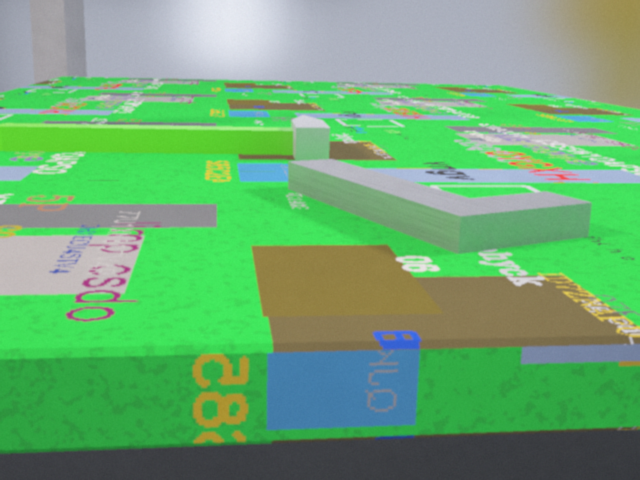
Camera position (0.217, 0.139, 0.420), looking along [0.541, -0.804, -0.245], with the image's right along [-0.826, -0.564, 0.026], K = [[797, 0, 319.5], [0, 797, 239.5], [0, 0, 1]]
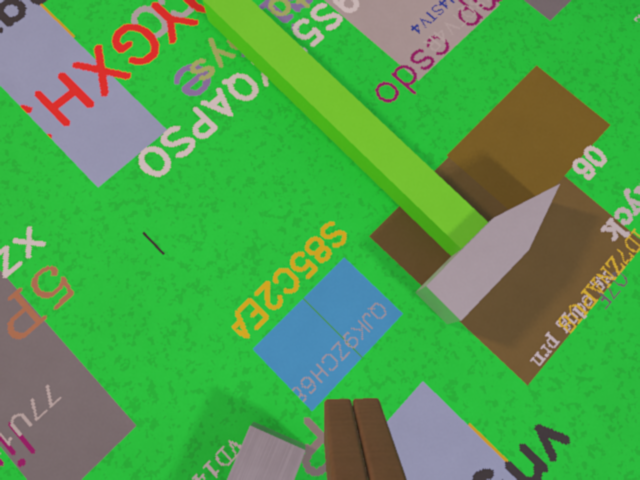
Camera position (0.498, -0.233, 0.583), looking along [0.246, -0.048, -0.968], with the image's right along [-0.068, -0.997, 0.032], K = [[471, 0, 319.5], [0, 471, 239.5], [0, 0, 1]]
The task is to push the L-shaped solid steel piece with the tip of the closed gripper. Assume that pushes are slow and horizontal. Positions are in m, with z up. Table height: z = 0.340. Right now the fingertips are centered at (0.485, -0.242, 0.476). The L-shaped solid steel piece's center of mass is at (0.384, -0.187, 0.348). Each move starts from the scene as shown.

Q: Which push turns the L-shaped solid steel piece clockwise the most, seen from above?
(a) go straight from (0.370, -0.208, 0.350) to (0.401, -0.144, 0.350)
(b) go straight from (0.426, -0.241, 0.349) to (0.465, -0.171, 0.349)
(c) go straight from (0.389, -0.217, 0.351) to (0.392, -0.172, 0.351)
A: (a)

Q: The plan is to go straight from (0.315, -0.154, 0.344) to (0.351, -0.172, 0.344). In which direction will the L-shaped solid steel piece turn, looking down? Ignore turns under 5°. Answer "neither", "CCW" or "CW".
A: neither

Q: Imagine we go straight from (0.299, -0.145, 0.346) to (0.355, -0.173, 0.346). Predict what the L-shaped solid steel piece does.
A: It slides along with almost no turn.

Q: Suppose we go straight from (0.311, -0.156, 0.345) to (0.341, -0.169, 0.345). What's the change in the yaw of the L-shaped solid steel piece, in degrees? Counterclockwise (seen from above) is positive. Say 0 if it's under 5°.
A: 0

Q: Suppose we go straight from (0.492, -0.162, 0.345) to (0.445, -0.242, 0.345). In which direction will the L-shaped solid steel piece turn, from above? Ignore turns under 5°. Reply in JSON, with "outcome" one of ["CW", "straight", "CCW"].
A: {"outcome": "CW"}

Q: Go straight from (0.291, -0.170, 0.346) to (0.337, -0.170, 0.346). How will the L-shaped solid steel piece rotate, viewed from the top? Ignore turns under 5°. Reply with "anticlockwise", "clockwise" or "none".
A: none

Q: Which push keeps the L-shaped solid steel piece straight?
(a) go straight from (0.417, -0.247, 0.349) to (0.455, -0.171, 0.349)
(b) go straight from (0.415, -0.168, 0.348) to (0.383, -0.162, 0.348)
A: (b)

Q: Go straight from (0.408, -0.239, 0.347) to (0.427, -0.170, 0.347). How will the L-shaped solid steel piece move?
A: It slides, and turns counterclockwise by about 30° (seen from above).

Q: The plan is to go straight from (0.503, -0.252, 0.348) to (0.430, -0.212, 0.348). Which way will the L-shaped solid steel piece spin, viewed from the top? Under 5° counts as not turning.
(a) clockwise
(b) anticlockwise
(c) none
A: c
